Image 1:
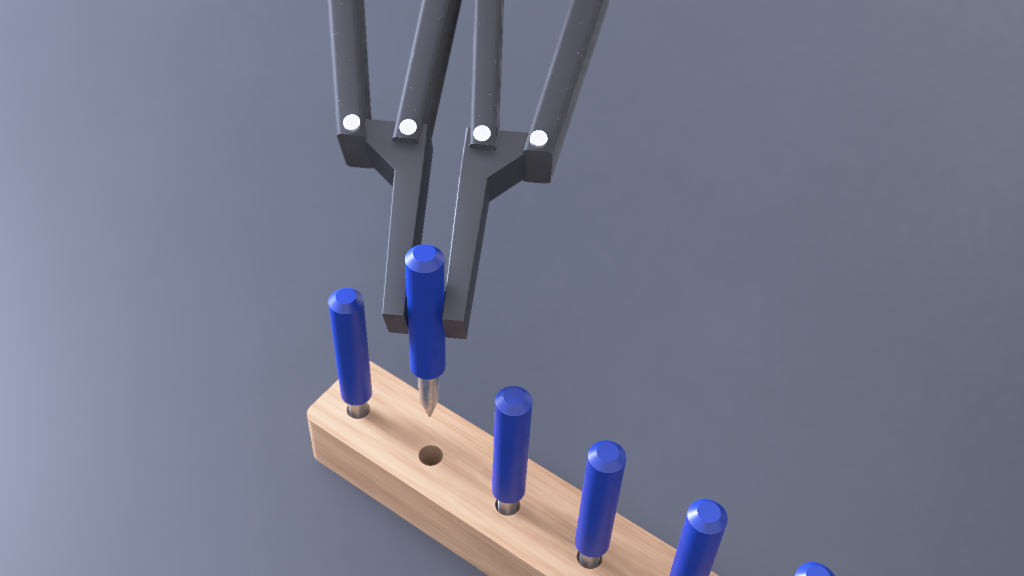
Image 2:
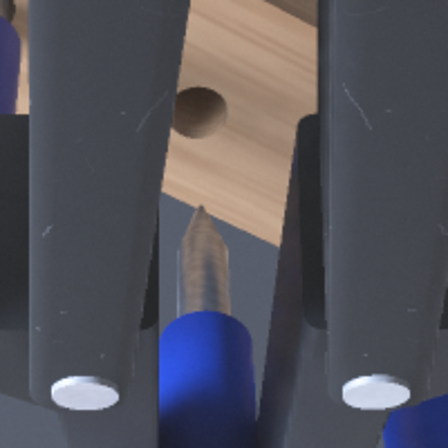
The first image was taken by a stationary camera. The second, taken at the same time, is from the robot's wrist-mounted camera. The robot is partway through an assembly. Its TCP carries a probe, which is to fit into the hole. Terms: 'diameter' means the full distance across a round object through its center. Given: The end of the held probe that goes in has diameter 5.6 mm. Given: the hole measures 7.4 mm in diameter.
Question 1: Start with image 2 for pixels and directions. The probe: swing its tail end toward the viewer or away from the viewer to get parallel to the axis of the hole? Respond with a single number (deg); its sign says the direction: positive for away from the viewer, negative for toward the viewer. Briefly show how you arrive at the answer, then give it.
Tip at (200, 208)
30 mm back along its center line: (206, 390)
If it were straight, that would be at (206, 390)
The difference has a component of 0.2 px toward the viewer
At about 7.4 px/mm, that's 0.2 / 7.4 = 0.0 mm
Its tail end leans asin(0.0 / 30) = 0° that way
Answer: 0
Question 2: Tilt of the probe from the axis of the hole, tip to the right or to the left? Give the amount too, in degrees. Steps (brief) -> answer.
Tip at (200, 208)
30 mm back along its center line: (206, 390)
If it were straight, that would be at (206, 390)
The difference has a component of 0.0 px to the right
At about 10.05 px/mm, that's 0.0 / 10.05 = 0.0 mm
Its tail end leans asin(0.0 / 30) = 0° that way
Answer: 0°
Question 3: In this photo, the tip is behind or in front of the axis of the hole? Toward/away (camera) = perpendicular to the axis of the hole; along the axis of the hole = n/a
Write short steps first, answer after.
Image 2: tip at (200, 208), hole at (197, 113)
Image 1: tip at (429, 415), hole at (430, 455)
Let g be the gap along the axis, d the offset away from image 2's camera, and s the offset to the right in image 2
s ≈ 0.0 mm
In image 2 it looks 10.4 mm out along the axis: 0.56 g + 0.83 d = 10.4
In image 1 it looks 11.3 mm out along the axis: 0.55 g - 0.83 d - 0.1 s = 11.3
Solving: g = 19.5 mm, d = -0.7 mm
Answer: In front
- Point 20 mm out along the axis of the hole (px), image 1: (429, 416)
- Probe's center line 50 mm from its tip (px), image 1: (425, 301)
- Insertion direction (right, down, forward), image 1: [-0.03, 0.67, 0.74]
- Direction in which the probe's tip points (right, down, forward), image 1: [-0.03, 0.67, 0.74]
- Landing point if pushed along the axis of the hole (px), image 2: (197, 108)
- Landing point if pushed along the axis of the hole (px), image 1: (431, 453)
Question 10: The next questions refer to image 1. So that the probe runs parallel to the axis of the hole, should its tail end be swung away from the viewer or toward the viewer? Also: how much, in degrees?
0°
